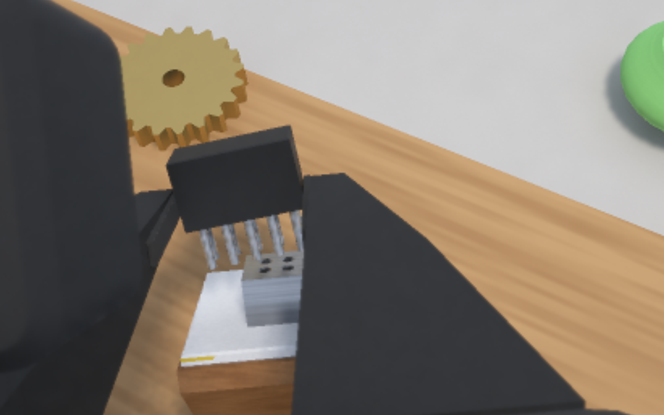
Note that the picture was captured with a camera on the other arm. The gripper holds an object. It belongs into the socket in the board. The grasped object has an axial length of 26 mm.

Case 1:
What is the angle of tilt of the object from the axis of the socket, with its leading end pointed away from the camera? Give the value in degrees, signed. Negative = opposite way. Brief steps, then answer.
If it were straight, the object would be seen about 69° from end-on
It's seen about 68° from end-on
Its rear end leans 69 - 68 = 1° towards the camera, so its leading end points away from the camera
=> 1
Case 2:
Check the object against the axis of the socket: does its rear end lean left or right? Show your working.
Leading end at [258, 253]
20 mm back along its center line: [236, 170]
If it were straight, that would be at [247, 168]
The difference has a component of 10.9 px left
At about 4.66 px/mm, that's 10.9 / 4.66 = 2.3 mm
Its rear end leans asin(2.3 / 20) = 7° that way, so its leading end points right
=> left
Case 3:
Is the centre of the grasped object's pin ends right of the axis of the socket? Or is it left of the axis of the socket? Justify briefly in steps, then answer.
Leading end at [258, 253], socket at [310, 261]
Gap along the axis ≈ 2.8 mm
Pushed straight in, it lands at [259, 265]
Its miss has a component of 50.7 px left
Scale that way ≈ 4.47 px/mm
Offset = 50.7 / 4.47 = 11.3 mm
=> left
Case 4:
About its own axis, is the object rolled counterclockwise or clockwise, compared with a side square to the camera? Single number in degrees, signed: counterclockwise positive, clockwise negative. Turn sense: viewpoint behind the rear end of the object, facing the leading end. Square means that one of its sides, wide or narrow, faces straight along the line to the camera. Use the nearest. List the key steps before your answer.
Across its leading end, its midline runs from [210, 263] to [306, 244]
Square to the camera, that would run from [209, 266] to [306, 241]
So it's rolled about 9° clockwise
=> -9
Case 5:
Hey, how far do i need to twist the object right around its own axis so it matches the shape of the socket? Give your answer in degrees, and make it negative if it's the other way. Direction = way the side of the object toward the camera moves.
0
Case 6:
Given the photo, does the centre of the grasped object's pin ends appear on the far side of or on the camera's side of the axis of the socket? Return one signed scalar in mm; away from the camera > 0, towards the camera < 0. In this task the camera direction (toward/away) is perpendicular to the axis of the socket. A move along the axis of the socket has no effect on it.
1.3
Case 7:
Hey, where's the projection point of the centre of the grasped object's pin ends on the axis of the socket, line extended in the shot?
[309, 249]
